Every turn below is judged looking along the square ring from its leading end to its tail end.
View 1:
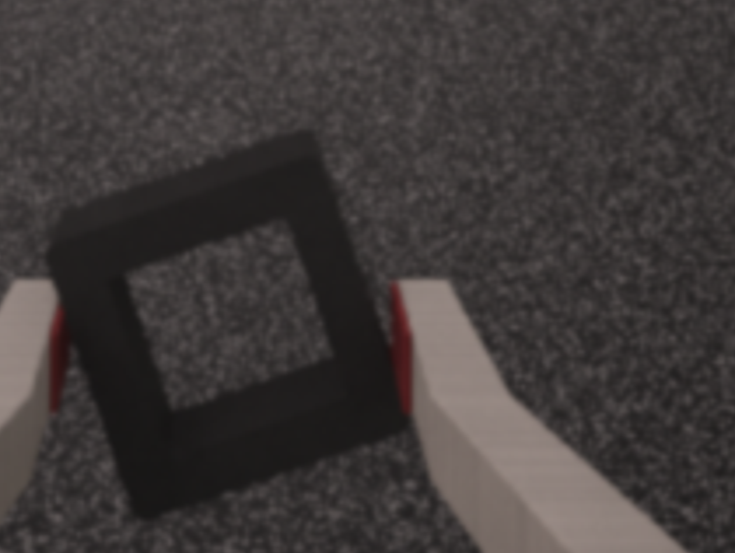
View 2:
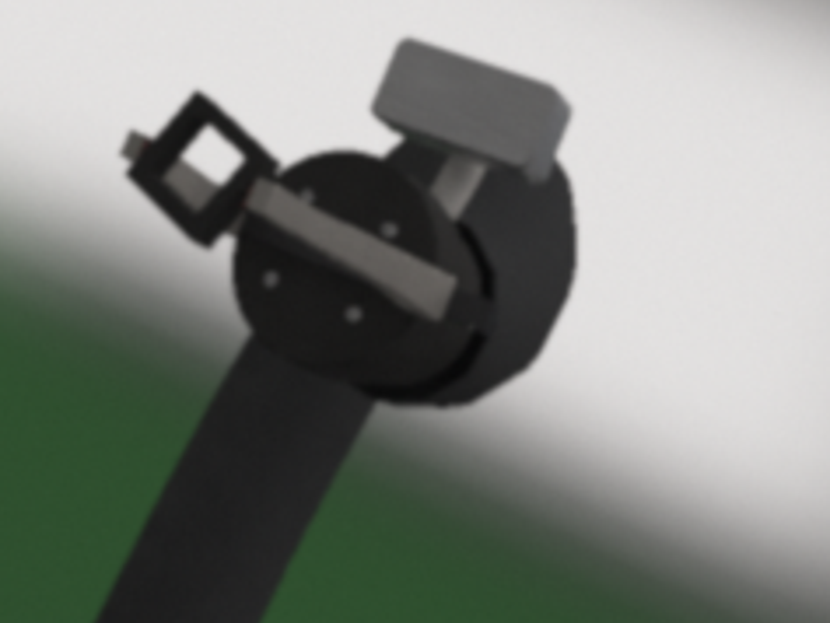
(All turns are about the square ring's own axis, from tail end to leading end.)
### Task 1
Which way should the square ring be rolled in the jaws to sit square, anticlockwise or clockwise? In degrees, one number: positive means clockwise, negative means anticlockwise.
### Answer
-19.2
